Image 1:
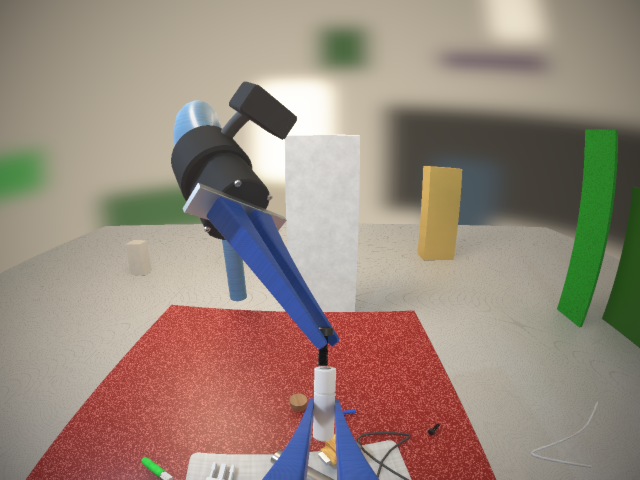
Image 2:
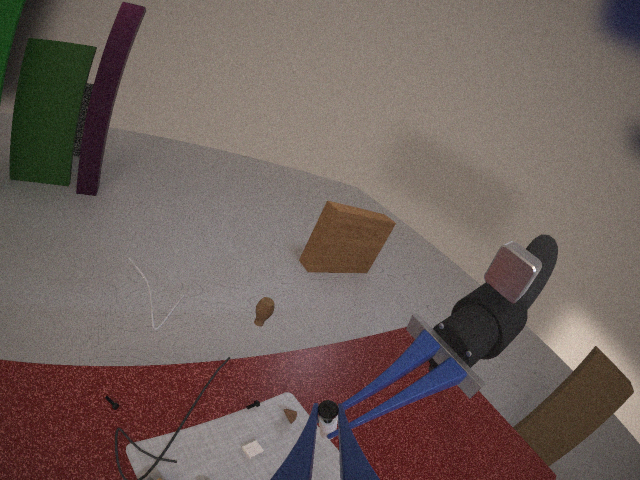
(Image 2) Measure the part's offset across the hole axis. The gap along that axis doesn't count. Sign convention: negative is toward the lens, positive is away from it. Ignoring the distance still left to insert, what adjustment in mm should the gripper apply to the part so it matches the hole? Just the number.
2
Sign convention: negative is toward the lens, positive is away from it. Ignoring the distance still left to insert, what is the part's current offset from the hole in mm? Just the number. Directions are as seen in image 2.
-2
